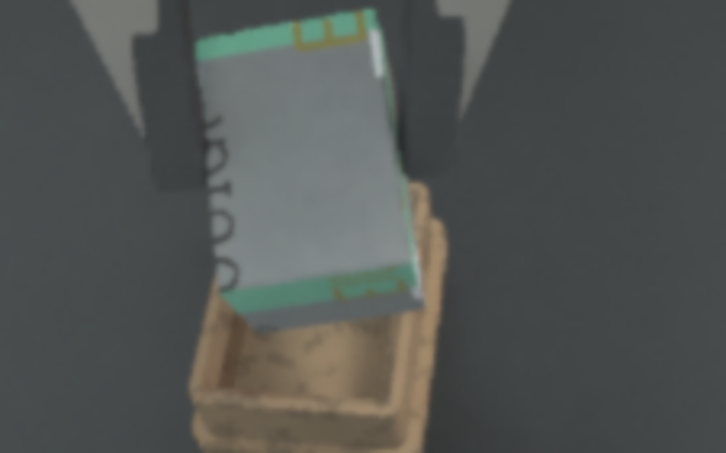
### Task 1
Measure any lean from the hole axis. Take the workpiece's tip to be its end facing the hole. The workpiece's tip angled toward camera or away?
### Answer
away

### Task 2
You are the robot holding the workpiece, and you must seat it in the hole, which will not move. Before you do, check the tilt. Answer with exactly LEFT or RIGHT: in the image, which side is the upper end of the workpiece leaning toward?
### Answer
LEFT

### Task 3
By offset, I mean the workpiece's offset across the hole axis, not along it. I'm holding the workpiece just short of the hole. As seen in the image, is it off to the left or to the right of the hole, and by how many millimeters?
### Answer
To the right, 4.9 mm

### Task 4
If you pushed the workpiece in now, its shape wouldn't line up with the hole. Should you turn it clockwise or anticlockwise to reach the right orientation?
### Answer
Turn it clockwise.

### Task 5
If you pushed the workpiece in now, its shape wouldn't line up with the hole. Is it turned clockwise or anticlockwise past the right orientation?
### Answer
It's turned anticlockwise past it.

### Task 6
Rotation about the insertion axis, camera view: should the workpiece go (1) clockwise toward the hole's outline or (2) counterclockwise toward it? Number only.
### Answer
1
